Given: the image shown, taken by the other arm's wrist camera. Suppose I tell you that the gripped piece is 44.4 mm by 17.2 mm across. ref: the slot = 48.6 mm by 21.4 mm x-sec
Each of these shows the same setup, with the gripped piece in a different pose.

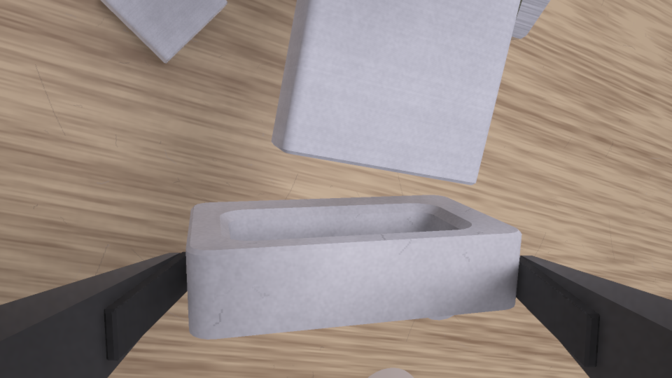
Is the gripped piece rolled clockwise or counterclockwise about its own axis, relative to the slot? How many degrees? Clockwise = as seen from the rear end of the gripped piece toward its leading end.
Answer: 2° counterclockwise

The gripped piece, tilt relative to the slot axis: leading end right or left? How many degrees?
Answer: 10° left

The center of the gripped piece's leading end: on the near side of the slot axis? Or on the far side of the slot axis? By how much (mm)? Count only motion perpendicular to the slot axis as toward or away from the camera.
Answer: 6 mm to the far side

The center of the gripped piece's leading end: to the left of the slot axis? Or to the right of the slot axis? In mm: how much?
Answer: 6 mm right

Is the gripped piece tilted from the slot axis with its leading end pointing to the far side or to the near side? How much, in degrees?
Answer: 3° to the near side

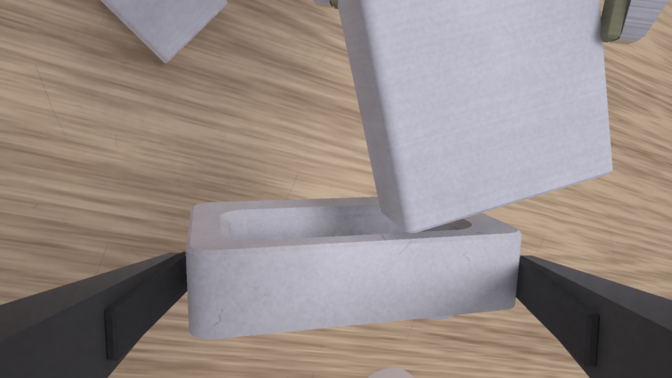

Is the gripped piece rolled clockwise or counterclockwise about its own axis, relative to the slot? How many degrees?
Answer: 1° clockwise

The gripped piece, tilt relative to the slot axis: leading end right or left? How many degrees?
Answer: 13° right

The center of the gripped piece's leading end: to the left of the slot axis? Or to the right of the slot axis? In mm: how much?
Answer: 31 mm right

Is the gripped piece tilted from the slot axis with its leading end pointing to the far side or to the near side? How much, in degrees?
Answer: 7° to the far side

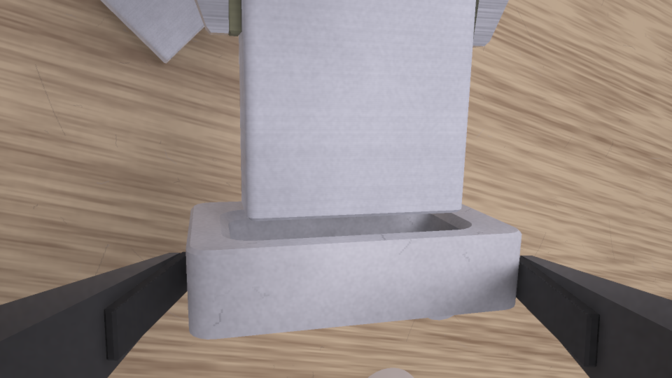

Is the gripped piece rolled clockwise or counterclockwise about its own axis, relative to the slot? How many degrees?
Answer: 0°

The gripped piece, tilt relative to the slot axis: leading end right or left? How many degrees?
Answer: 0°

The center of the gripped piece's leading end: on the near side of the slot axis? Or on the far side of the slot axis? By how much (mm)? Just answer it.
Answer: 2 mm to the near side

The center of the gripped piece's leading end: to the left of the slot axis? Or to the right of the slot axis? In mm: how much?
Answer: 1 mm right

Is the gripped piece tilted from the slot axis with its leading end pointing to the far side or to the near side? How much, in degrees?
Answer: 0°

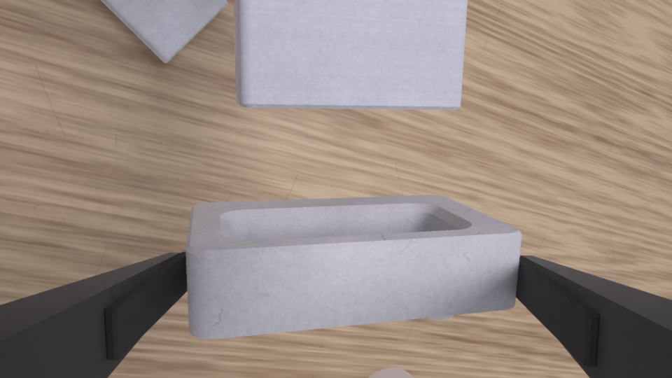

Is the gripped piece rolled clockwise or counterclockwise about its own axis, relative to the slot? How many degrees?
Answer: 0°

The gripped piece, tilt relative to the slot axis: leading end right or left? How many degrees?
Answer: 0°

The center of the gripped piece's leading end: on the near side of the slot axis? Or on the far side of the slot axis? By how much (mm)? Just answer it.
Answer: 0 mm

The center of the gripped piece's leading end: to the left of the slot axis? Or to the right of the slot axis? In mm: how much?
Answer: 0 mm

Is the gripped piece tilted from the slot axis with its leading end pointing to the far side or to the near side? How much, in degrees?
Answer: 0°

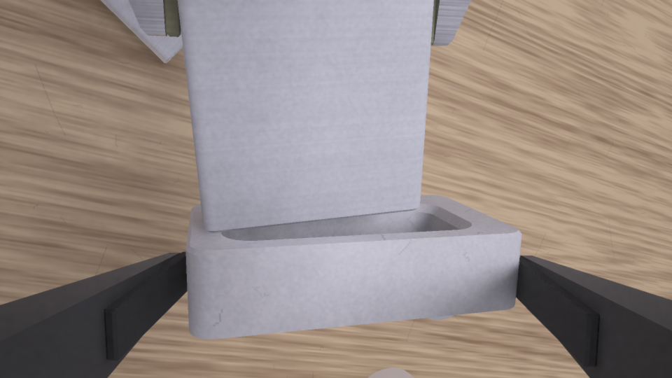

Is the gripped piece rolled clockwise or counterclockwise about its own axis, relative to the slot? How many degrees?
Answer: 0°

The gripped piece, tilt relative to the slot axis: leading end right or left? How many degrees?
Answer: 1° right

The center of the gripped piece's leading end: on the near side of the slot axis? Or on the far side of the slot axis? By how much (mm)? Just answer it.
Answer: 0 mm

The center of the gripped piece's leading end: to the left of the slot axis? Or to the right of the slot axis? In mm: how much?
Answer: 7 mm left

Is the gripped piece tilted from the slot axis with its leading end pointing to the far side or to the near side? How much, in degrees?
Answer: 11° to the far side

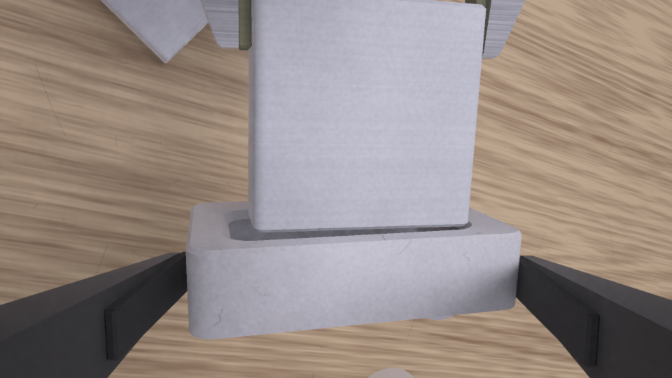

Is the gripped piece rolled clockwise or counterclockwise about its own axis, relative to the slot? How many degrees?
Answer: 1° clockwise

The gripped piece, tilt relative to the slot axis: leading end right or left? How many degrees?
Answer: 1° left

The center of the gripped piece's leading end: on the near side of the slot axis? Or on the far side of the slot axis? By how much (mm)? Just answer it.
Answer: 2 mm to the near side

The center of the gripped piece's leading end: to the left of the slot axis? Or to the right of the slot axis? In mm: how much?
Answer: 3 mm right

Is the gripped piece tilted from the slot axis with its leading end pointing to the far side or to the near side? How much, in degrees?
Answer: 0°
